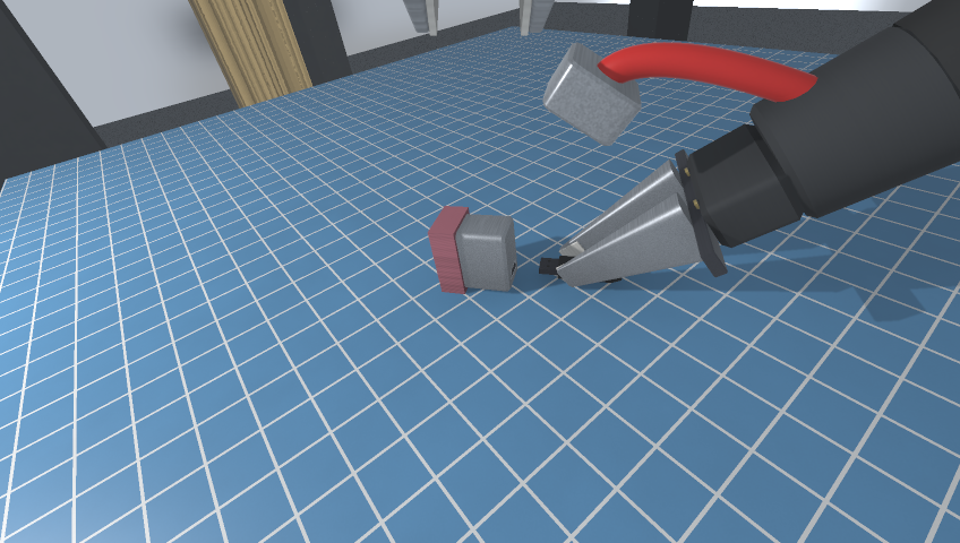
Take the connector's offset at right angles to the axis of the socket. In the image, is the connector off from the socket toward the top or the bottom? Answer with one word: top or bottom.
top
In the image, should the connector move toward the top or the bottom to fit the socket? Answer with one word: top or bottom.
bottom
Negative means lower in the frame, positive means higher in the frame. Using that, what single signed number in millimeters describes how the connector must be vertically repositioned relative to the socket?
-3.9 mm
